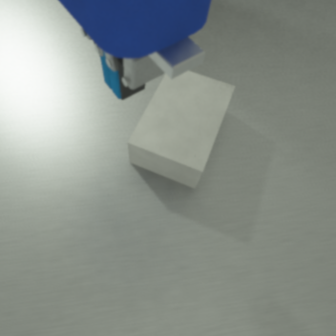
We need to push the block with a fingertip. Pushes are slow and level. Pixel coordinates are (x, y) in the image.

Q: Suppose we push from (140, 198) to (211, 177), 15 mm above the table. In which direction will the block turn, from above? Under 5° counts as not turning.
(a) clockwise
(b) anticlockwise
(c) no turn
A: b
